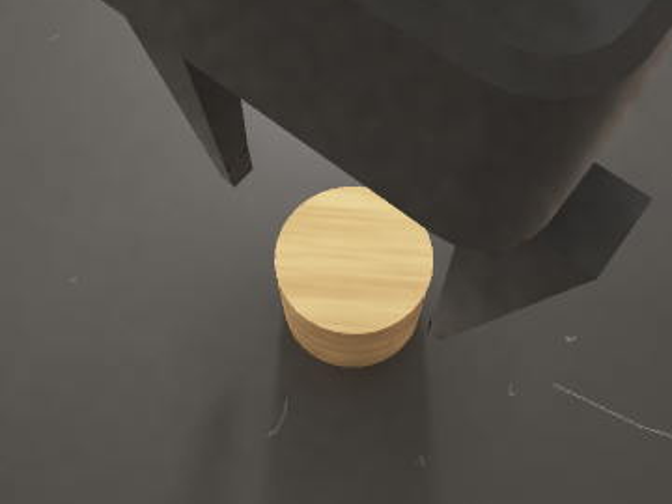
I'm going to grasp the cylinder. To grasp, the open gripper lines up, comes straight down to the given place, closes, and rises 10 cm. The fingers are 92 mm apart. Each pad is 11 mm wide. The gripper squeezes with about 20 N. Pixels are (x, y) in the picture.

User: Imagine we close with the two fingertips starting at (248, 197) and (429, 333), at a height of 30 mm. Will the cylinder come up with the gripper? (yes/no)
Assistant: yes
